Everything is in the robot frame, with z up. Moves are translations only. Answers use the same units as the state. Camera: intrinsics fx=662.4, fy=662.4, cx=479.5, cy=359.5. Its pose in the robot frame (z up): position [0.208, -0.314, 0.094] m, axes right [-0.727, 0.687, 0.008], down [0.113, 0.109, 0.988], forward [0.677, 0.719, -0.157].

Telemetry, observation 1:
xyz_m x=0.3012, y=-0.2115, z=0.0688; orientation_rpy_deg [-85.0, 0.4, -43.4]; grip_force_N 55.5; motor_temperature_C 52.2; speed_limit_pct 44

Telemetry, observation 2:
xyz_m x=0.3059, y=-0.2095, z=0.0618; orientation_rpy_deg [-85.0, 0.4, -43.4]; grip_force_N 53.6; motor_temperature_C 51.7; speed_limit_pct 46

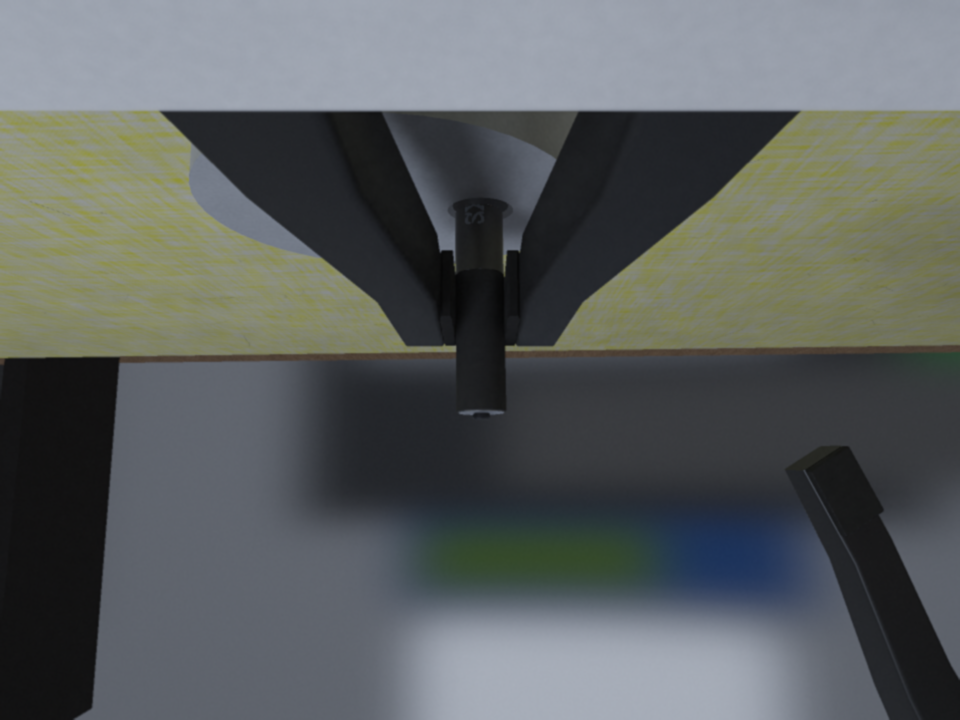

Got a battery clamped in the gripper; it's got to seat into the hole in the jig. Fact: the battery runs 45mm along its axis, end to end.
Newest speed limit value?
46%
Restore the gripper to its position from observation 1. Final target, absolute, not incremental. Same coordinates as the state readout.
x=0.3012, y=-0.2115, z=0.0688
